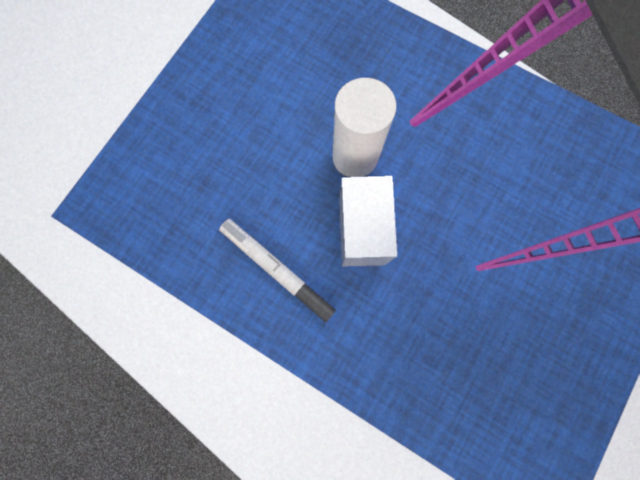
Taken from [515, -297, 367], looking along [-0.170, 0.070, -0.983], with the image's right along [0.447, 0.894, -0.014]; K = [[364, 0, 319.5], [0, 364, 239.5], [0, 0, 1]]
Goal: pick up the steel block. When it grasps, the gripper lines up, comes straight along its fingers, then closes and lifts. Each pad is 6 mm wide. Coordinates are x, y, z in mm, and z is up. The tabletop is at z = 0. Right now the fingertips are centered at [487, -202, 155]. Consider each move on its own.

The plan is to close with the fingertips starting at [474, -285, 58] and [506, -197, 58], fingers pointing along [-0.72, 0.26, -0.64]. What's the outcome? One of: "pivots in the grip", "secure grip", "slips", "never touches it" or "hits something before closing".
pivots in the grip

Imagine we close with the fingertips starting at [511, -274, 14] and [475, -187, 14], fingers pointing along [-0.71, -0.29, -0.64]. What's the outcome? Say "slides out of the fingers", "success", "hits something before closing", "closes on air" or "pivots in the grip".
slides out of the fingers

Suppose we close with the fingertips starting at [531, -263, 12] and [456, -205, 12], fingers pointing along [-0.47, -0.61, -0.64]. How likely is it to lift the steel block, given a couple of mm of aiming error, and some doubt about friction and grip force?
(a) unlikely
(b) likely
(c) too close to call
a

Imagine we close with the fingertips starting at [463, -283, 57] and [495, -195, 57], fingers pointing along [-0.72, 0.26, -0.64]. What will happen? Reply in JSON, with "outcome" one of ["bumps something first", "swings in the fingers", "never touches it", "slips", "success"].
{"outcome": "swings in the fingers"}

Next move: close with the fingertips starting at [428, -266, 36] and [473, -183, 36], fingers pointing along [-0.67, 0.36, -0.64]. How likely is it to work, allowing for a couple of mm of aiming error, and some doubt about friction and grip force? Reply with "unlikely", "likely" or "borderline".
likely

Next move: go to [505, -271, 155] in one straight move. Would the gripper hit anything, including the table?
No.

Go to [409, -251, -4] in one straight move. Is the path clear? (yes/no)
no

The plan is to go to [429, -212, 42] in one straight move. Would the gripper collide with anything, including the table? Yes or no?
Yes
